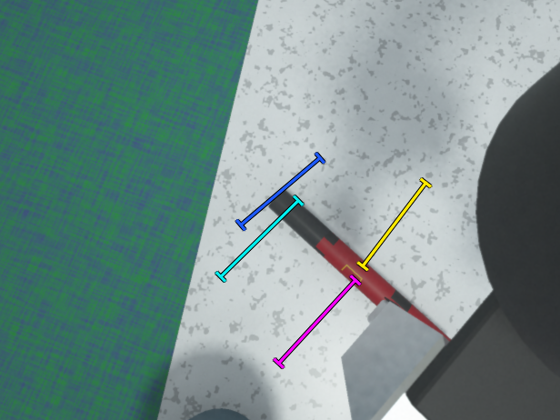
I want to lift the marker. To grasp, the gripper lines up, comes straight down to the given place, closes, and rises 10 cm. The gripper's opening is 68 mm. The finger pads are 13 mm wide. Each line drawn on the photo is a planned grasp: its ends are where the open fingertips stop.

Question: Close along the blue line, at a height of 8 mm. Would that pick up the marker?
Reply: Yes
